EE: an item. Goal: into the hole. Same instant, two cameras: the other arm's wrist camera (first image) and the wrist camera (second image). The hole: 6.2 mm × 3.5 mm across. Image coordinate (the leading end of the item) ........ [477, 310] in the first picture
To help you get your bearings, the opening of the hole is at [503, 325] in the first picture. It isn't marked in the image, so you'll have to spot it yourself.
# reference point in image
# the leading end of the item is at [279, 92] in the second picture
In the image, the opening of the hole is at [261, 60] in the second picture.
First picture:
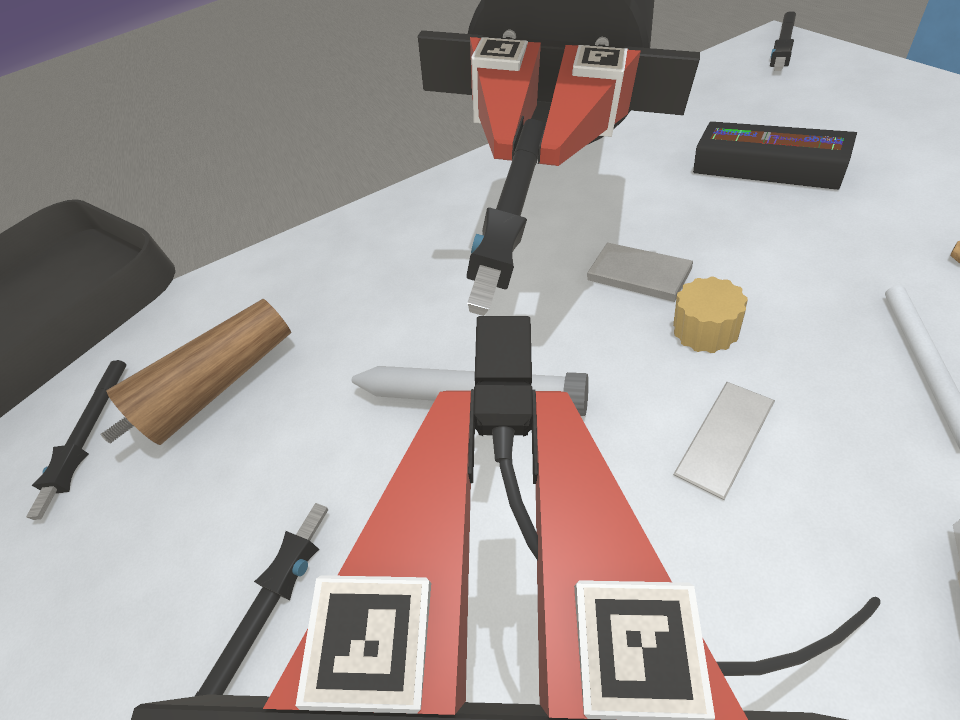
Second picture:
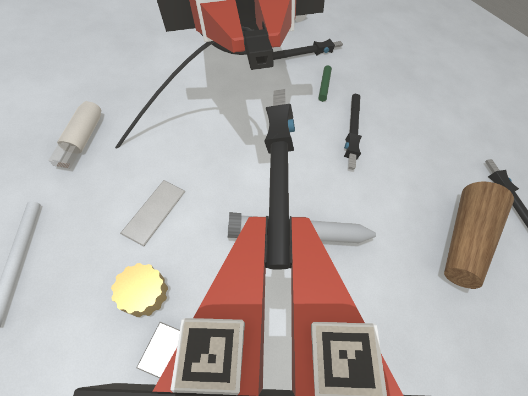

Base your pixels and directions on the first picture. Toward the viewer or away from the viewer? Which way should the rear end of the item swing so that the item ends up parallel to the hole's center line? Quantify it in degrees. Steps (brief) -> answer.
Tip at [477, 310]
50 mm back along its center line: [515, 188]
If it were straight, that would be at [482, 166]
The difference has a component of 17.7 px away from the viewer
At about 2.65 px/mm, that's 17.7 / 2.65 = 6.7 mm
Its rear end leans asin(6.7 / 50) = 8° that way, so its tip points toward the viewer
Answer: toward, 8°

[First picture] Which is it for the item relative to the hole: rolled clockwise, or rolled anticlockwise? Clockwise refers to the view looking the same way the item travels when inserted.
anticlockwise

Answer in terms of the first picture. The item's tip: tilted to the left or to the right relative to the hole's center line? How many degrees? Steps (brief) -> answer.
Tip at [477, 310]
50 mm back along its center line: [515, 188]
If it were straight, that would be at [482, 166]
The difference has a component of 34.3 px to the right
At about 3.39 px/mm, that's 34.3 / 3.39 = 10.1 mm
Its rear end leans asin(10.1 / 50) = 12° that way, so its tip points to the left
Answer: left, 12°

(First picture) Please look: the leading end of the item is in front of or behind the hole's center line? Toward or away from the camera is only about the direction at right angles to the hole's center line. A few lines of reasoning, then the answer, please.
The first picture: tip at [477, 310], hole at [503, 325]
The second picture: tip at [279, 92], hole at [261, 60]
Let g be the gap along the axis, d the offset away from the first picture's camera, and s the offset to the right in the first picture
s ≈ -6.0 mm
In the first picture it looks 3.8 mm out along the axis: 0.84 g - 0.54 d - 0.02 s = 3.8
In the second picture it looks 15.9 mm out along the axis: 0.47 g + 0.86 d - 0.17 s = 15.9
Solving: g = 11.5 mm, d = 11.0 mm
Answer: behind

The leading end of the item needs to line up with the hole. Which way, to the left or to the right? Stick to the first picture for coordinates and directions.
right
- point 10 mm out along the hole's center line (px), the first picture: [503, 288]
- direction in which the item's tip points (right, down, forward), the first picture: [-0.22, 0.78, -0.59]
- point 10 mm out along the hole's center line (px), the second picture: [265, 71]
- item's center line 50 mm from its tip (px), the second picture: [279, 180]
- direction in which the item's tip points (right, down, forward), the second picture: [0.03, -0.87, 0.49]
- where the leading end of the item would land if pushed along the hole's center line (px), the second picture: [275, 79]
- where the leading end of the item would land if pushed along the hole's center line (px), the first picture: [476, 350]

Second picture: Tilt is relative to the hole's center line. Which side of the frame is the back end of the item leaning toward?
Left

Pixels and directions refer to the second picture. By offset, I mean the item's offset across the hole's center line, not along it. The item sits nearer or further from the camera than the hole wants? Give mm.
Further, 12.1 mm.
